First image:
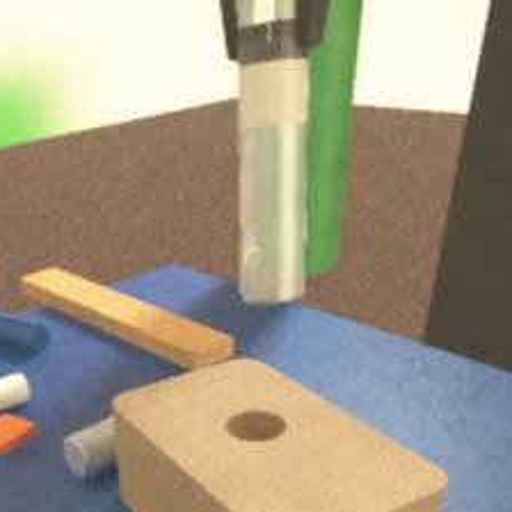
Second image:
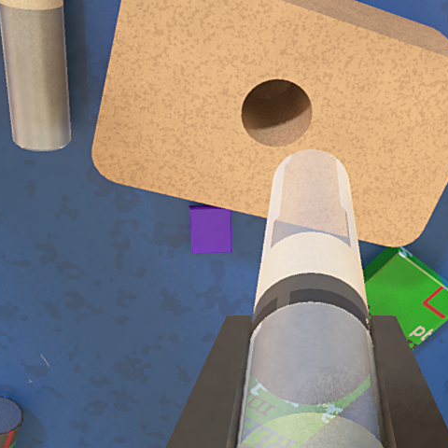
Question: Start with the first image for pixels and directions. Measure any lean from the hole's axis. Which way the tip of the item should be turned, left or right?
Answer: It should be turned to the left.
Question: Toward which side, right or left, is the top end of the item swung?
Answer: left
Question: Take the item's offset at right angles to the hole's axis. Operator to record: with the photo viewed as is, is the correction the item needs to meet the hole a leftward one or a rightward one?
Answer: Leftward
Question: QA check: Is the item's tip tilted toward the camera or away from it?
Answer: The tip is tilted 10° toward the camera.
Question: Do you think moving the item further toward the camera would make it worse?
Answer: Yes
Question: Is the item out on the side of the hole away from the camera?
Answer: No
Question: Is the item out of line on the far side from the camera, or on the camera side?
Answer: On the camera side, 1.9 mm.
